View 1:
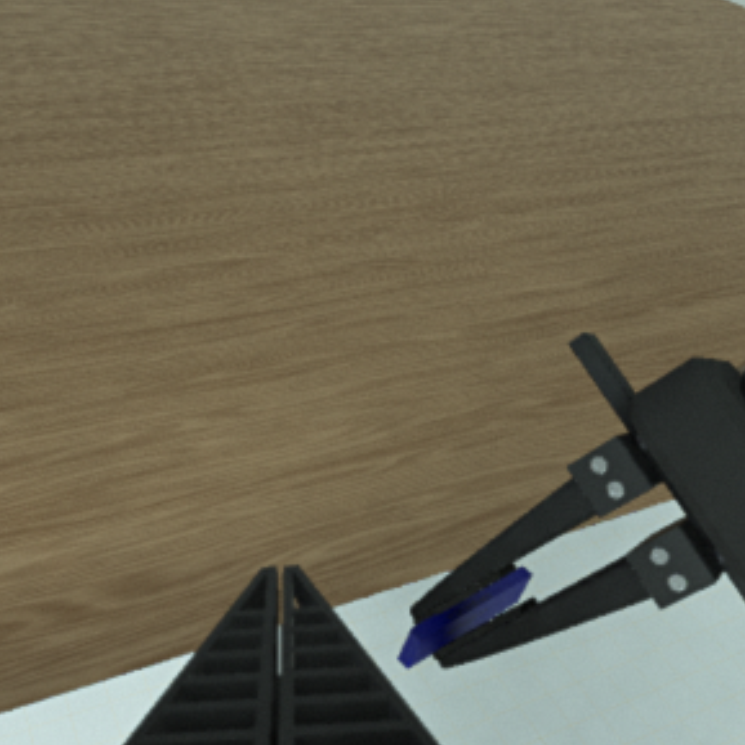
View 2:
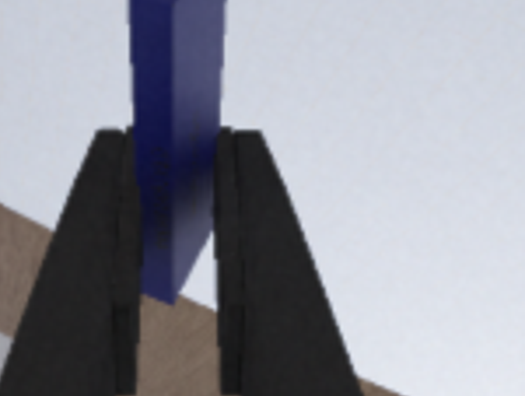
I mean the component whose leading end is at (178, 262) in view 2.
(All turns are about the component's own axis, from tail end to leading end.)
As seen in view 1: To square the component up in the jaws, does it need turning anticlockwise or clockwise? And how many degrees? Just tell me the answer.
Clockwise, 24°
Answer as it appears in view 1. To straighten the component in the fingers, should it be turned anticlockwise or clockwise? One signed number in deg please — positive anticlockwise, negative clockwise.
-24
